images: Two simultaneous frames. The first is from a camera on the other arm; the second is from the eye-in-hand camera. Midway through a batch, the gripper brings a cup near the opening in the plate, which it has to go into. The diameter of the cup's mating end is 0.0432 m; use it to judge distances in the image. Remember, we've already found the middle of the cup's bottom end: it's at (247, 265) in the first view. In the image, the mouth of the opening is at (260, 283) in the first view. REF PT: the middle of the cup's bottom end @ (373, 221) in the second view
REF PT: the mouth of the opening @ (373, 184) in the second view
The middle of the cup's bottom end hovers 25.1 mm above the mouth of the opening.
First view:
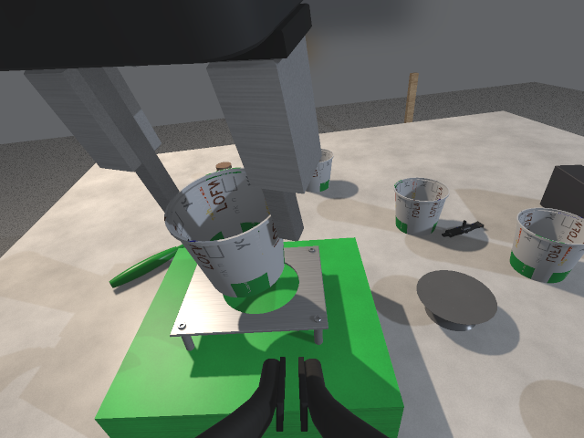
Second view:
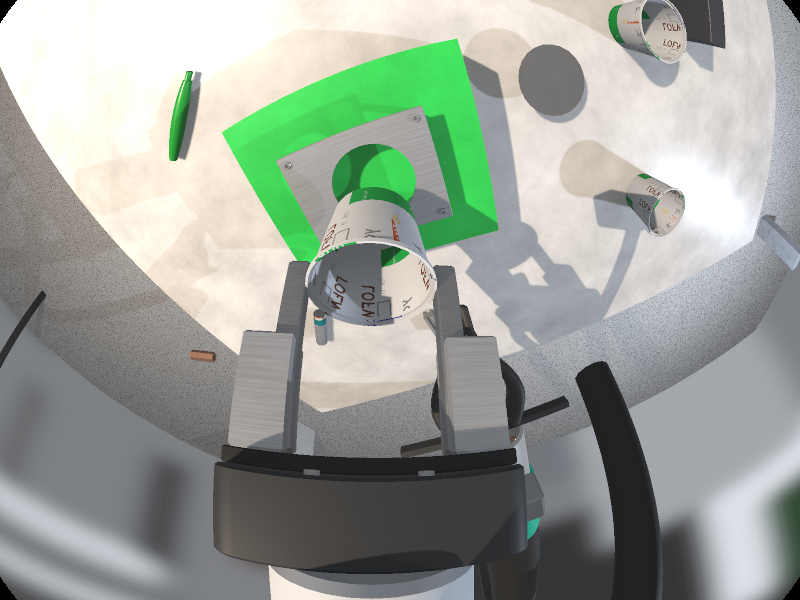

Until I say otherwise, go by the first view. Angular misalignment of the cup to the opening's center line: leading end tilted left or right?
right
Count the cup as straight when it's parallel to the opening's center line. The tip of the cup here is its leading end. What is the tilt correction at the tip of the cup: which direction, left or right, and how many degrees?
Left, 5°
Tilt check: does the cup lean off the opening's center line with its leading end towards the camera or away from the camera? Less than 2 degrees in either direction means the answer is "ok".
away
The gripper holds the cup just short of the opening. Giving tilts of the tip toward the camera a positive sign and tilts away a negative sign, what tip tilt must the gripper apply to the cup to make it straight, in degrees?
+7°
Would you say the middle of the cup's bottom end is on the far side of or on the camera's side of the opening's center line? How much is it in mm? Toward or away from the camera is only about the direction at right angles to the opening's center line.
camera's side, 10 mm
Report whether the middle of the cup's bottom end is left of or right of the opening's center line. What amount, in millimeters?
left, 6 mm
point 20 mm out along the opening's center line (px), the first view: (256, 259)
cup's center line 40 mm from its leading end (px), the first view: (228, 212)
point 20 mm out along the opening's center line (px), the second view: (372, 197)
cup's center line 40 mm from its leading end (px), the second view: (371, 276)
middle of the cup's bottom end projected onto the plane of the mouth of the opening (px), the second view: (374, 201)
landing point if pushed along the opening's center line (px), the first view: (253, 296)
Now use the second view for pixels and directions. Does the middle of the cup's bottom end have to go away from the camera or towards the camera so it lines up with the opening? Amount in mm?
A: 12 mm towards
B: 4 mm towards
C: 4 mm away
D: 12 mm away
A
